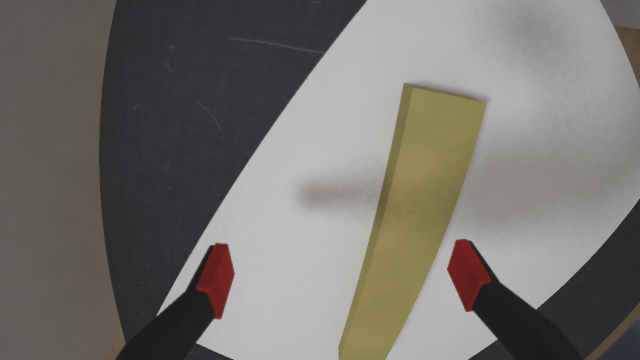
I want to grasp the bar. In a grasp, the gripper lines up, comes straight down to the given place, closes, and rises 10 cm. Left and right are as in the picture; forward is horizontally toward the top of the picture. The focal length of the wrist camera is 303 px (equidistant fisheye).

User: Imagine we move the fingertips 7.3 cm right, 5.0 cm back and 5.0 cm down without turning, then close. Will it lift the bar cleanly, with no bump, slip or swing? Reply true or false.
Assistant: false

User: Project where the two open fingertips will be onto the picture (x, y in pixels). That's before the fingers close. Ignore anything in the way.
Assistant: (368, 265) and (497, 255)

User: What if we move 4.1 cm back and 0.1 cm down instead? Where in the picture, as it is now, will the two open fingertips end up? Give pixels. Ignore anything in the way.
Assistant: (246, 314) and (430, 309)

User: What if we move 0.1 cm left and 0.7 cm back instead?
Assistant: (232, 271) and (445, 266)

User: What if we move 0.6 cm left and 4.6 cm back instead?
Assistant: (236, 319) and (419, 317)
